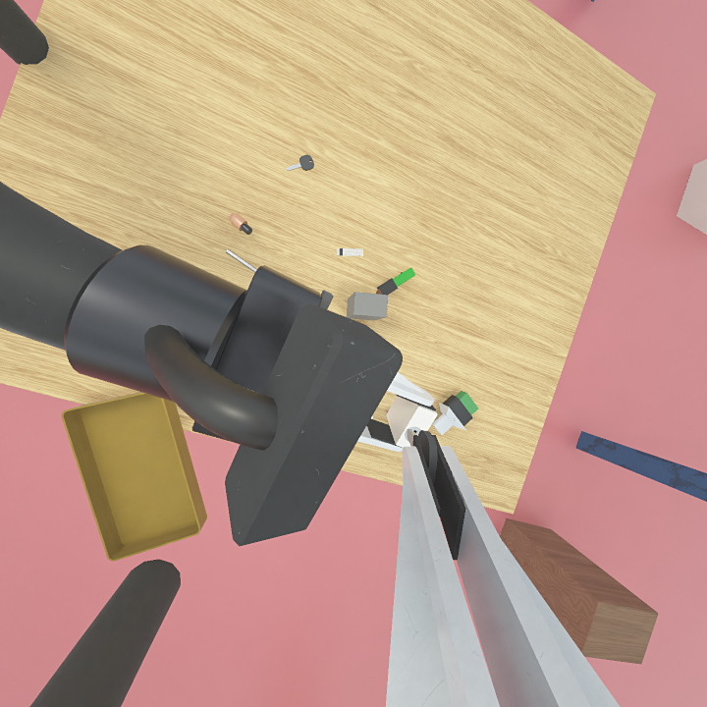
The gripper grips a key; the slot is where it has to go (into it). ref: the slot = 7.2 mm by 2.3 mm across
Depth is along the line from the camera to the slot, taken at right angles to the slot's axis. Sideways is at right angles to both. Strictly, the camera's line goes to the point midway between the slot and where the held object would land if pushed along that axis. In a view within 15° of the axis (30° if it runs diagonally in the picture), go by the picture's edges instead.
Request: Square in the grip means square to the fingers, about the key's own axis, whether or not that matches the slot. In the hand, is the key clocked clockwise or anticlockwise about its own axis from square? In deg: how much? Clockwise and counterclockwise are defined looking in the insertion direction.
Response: Can't tell exactly from this view: probably between 13.0° clockwise and 15.0° anticlockwise. I'd look again from closer, or from another side.

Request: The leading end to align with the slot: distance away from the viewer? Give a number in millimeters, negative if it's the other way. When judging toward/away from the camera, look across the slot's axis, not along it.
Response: +26.5

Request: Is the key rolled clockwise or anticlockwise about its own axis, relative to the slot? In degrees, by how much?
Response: Unclear from this view: probably between 7.0° clockwise and 22.0° anticlockwise. A closer look or another angle would help.

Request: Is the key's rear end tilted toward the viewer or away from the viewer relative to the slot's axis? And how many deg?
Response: Toward, 14.8°

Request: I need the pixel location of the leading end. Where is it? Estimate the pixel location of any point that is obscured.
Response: (408, 430)

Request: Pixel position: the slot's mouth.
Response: (413, 434)

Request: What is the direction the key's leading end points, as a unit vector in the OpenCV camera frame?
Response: [0.03, -0.04, 1.00]

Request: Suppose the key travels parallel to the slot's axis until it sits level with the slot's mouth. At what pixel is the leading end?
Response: (397, 404)

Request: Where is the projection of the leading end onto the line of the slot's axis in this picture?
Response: (427, 464)

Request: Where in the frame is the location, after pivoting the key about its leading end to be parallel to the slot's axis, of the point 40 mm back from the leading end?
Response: (433, 486)

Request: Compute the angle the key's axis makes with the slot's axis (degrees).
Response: 14.9°
